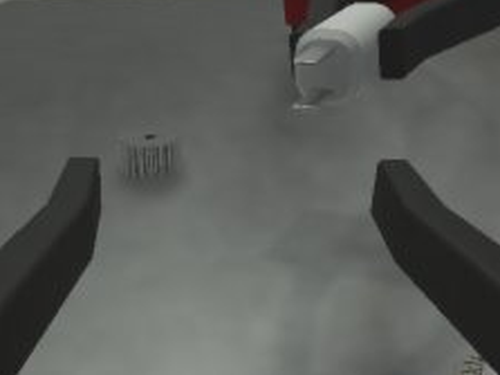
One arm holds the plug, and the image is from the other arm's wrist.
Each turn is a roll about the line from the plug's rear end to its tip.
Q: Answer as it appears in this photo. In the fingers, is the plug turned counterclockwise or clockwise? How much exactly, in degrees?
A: clockwise, 6°
